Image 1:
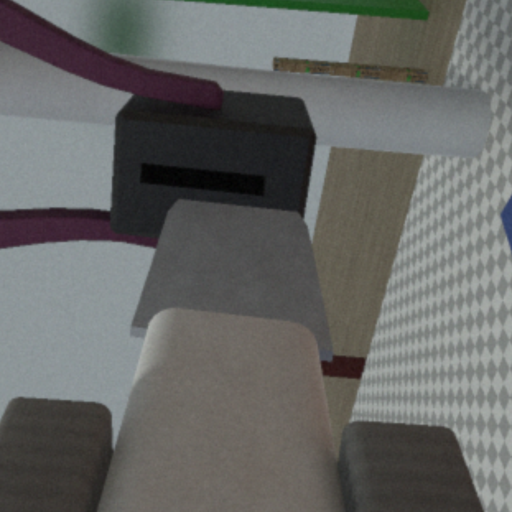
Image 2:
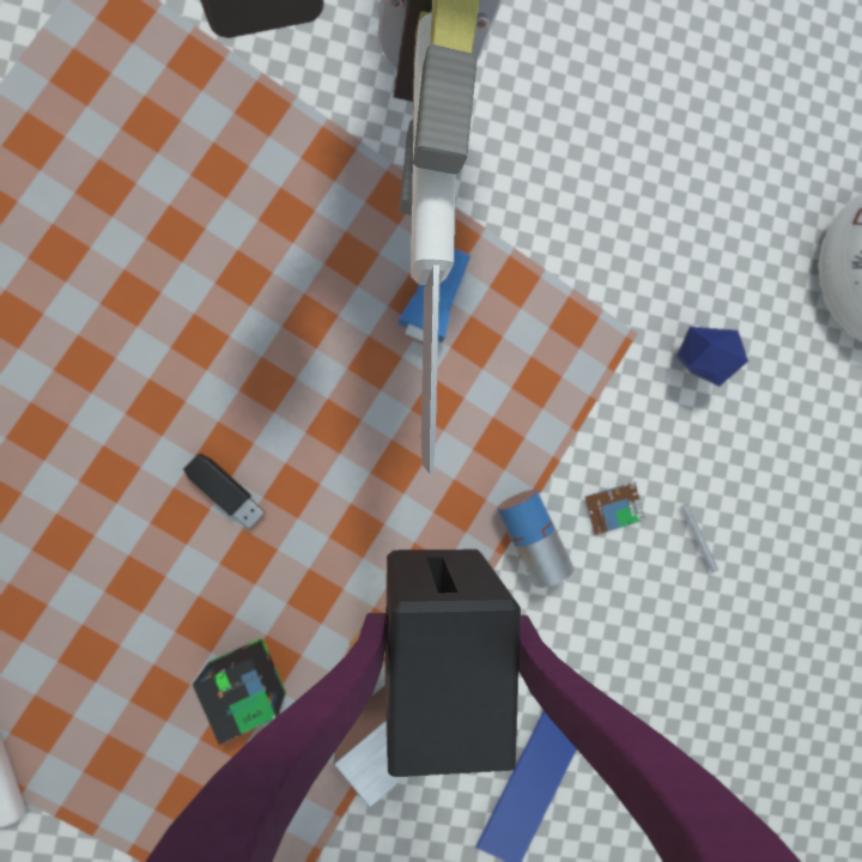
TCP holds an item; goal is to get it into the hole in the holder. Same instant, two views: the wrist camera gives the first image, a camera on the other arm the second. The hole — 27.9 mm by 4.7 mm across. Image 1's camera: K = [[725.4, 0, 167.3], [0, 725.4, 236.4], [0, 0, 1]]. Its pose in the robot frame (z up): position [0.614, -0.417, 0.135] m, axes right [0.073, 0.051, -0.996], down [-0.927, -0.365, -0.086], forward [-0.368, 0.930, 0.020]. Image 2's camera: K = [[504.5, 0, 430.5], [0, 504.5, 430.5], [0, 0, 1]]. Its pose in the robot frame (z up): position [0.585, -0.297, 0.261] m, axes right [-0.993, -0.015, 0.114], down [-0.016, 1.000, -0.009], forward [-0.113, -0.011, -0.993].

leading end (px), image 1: x=237, y=207
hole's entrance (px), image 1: x=202, y=179
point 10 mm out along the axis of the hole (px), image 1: x=199, y=193
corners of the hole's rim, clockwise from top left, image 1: x=141, y=162, x=266, y=176, x=263, y=196, x=139, y=183
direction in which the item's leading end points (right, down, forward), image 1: [0.11, -0.36, 0.93]
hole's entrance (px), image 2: x=440, y=573
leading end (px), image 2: x=427, y=469
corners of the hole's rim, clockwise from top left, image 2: x=426, y=557, x=442, y=557, x=458, y=592, x=438, y=593
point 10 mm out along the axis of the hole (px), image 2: x=441, y=535
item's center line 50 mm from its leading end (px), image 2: x=430, y=283
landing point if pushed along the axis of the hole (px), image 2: x=425, y=563
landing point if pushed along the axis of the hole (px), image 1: x=239, y=169

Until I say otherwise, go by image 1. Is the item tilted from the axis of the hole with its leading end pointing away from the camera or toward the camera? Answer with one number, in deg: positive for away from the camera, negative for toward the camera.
0

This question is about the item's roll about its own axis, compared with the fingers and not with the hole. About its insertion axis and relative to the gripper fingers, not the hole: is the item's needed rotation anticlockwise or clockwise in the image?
anticlockwise

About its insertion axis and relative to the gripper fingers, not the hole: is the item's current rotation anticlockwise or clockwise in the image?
clockwise

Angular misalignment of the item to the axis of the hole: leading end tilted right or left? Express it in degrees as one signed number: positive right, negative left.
0

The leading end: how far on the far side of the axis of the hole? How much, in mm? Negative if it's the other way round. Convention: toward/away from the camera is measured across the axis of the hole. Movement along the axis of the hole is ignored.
-3.5

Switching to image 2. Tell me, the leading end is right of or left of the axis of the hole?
left

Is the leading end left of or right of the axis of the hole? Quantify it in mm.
left, 4.2 mm
